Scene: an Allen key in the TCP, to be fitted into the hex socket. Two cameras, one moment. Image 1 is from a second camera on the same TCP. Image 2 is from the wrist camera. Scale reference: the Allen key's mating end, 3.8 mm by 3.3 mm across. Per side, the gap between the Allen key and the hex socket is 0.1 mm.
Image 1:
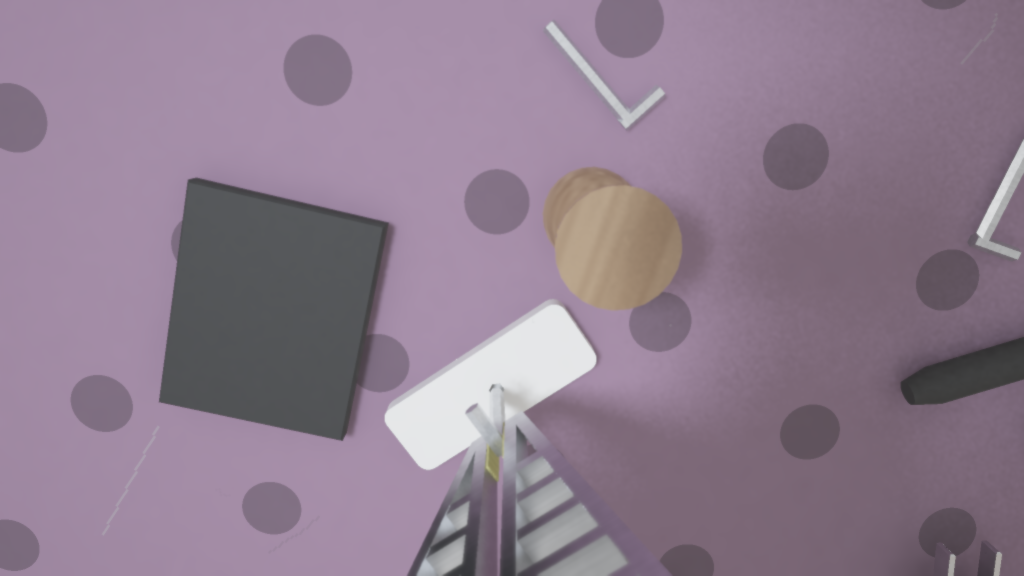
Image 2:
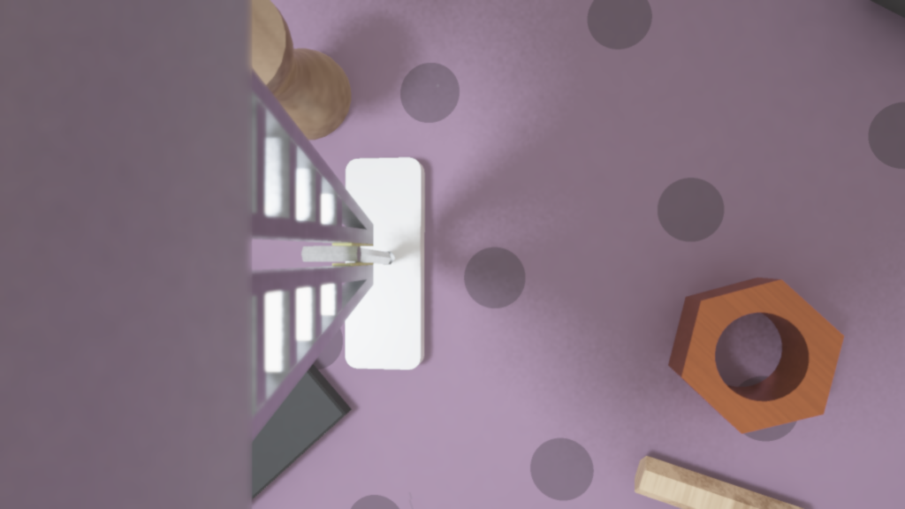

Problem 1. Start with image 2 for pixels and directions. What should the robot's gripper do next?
It's lined up and straight, so push it straight in.
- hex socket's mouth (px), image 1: (496, 390)
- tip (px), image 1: (496, 394)
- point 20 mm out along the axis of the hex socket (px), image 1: (496, 422)
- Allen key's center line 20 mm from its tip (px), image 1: (497, 425)
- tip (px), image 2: (384, 258)
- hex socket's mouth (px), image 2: (387, 257)
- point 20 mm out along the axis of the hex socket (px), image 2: (366, 257)
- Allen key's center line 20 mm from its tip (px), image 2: (363, 255)
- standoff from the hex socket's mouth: 2.6 mm
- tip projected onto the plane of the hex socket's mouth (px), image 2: (387, 258)
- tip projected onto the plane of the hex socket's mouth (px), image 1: (496, 390)
